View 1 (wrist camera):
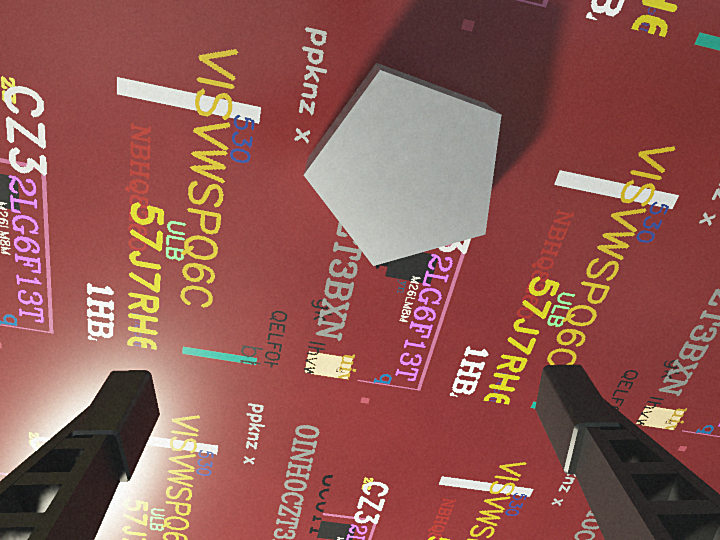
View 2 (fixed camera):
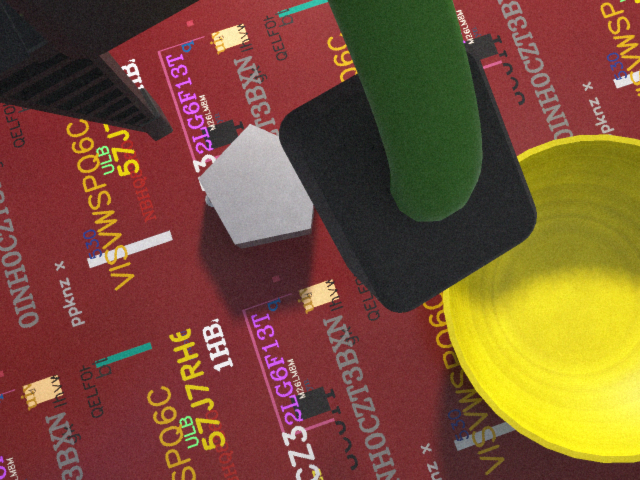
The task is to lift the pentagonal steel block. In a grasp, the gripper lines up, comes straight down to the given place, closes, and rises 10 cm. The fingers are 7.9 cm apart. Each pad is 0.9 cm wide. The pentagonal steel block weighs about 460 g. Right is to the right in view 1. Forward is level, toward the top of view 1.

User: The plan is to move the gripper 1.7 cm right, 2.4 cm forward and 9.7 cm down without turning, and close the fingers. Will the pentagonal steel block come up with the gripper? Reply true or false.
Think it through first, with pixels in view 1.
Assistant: Open fingertips: (281, 156) and (505, 155)
Their height above the table: 0.3 cm
Way in: clear.
The fingers overlap it by 1.9 cm from their tips.
Width at the pads: 6.0 cm
Once gripped, the pads press on it head-on.
Weight: about 460 g
Center of mass: (405, 167), 0.4 cm horizontally from the middle of where it's gripped
The pads can hold that.
Answer: true
